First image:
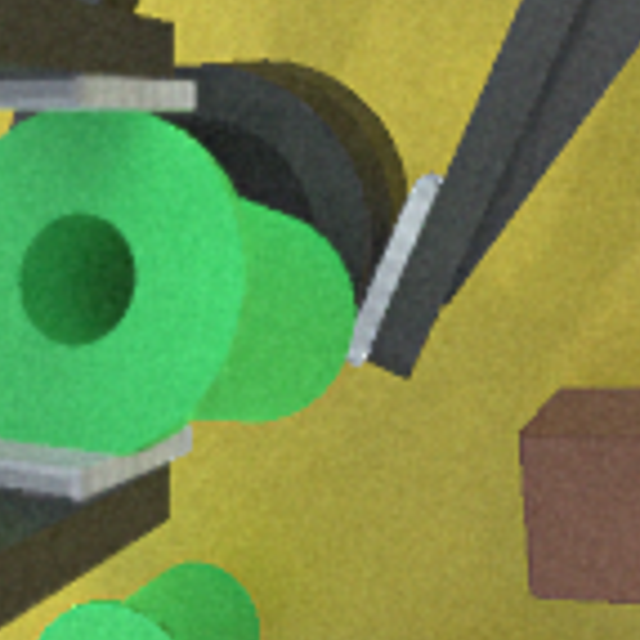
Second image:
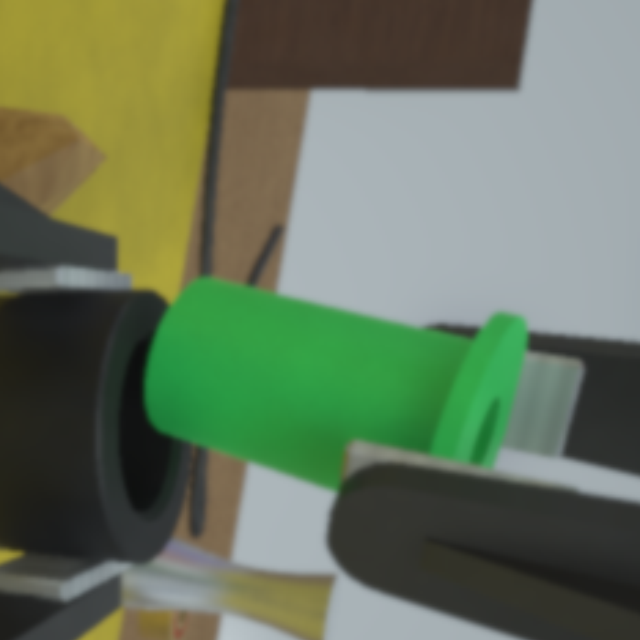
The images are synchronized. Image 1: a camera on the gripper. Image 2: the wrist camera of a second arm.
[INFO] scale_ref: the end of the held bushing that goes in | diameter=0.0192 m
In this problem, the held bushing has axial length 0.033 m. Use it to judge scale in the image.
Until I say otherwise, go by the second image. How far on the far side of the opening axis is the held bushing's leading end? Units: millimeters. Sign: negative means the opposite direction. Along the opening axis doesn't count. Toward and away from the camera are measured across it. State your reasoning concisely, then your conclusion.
The second image: tip at (188, 355), opening at (153, 425)
The first image: tip at (252, 315), opening at (195, 237)
Let g be the gap along the axis, d the offset away from the second image's camera, and s the offset downward in the second image
s ≈ -8.4 mm
In the second image it looks 3.9 mm out along the axis: 0.94 g + 0.34 d + 0.01 s = 3.9
In the first image it looks -1.3 mm out along the axis: 0.27 g + 0.78 d + 0.57 s = -1.3
Solving: g = 3.0 mm, d = 3.4 mm
Final answer: 3.4

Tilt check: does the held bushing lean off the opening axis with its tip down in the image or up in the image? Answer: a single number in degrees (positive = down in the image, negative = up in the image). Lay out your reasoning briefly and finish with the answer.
Tip at (188, 355)
30 mm back along its center line: (449, 432)
If it were straight, that would be at (467, 354)
The difference has a component of 78.9 px down in the image
At about 9.72 px/mm, that's 78.9 / 9.72 = 8.1 mm
Its back end leans asin(8.1 / 30) = 16° that way, so its tip points up in the image
Final answer: -16

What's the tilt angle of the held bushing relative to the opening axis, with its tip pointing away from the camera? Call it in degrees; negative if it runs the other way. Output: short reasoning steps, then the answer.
If it were straight, the held bushing would be seen about 72° from end-on
It's seen about 65° from end-on
Its back end leans 72 - 65 = 7° closer to the camera, so its tip points farther from the camera
Final answer: 7
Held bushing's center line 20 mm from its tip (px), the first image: (156, 295)
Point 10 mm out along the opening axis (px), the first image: (167, 251)
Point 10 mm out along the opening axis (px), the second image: (238, 428)
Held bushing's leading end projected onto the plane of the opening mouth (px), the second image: (163, 355)
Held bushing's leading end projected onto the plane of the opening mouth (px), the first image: (259, 309)

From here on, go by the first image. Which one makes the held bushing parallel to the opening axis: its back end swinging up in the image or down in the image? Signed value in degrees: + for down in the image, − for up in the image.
14

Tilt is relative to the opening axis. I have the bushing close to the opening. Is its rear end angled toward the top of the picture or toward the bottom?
Top
